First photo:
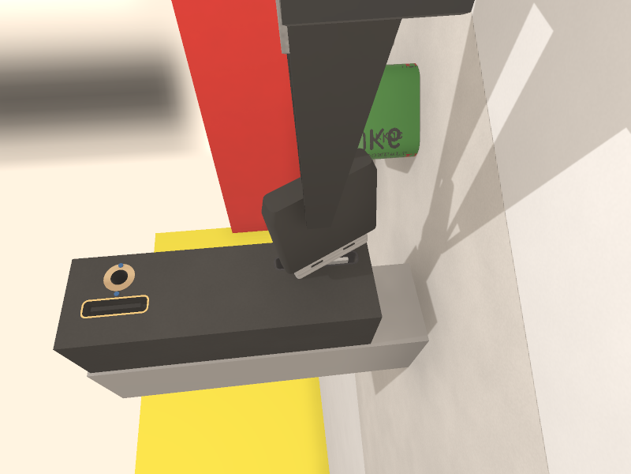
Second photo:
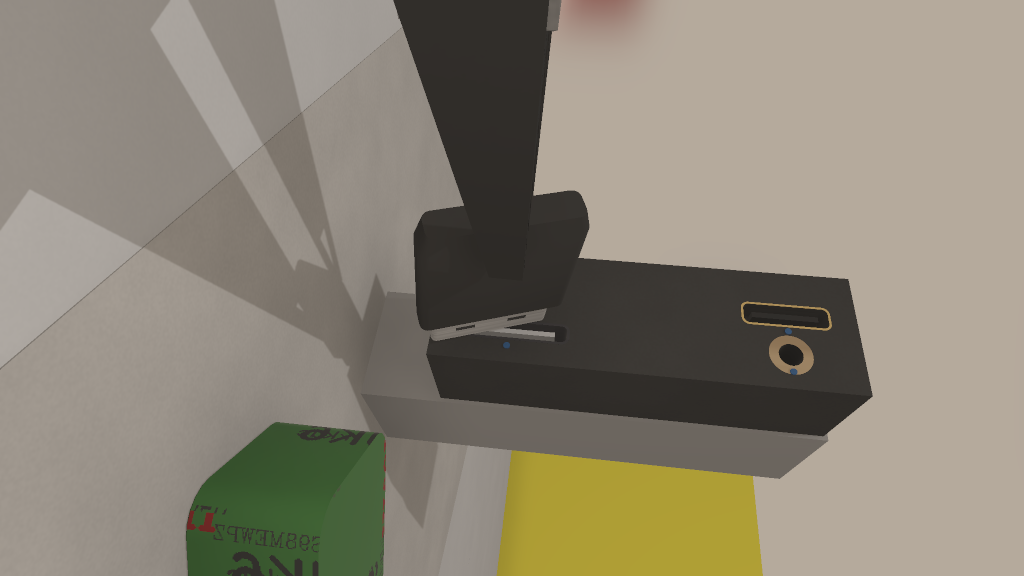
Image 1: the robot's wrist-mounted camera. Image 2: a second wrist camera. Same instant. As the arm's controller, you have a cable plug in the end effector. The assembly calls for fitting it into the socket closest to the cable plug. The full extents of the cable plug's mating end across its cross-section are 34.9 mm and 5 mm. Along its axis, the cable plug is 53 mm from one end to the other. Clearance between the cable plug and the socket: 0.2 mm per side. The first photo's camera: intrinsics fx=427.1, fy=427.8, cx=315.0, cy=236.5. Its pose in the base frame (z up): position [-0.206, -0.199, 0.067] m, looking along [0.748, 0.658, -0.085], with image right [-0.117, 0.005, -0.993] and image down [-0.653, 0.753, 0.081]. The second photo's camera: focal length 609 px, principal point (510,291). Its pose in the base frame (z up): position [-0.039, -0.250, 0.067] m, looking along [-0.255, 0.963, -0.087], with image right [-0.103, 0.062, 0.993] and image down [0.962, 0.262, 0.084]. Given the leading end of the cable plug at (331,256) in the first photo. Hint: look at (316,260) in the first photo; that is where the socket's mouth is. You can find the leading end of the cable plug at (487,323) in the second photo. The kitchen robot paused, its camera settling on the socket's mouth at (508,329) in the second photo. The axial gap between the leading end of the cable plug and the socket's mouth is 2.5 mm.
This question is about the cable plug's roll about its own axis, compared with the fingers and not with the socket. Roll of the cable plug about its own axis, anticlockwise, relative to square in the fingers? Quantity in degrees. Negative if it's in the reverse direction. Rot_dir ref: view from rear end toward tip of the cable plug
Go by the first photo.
22

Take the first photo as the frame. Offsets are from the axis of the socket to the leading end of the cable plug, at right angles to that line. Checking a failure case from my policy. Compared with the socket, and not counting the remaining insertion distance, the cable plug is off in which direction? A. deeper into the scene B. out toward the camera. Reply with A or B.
A

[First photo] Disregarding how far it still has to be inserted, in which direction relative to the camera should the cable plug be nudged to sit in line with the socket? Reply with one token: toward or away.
toward

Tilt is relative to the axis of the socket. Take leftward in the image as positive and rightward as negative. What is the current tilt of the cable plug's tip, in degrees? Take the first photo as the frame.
-8°

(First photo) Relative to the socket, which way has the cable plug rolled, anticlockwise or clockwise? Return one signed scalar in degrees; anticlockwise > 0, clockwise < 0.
22

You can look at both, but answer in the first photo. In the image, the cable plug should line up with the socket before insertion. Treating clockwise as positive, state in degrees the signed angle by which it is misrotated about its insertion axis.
-22°

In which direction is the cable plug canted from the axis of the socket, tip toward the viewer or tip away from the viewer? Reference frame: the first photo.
Away
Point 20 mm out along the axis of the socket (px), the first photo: (318,235)
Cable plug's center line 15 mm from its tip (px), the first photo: (328,238)
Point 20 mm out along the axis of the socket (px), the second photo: (506,294)
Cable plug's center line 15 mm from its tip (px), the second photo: (492,298)
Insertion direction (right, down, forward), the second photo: [0.03, 0.53, 0.85]
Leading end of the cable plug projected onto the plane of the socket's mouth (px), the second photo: (488,327)
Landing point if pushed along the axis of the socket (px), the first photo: (330,259)
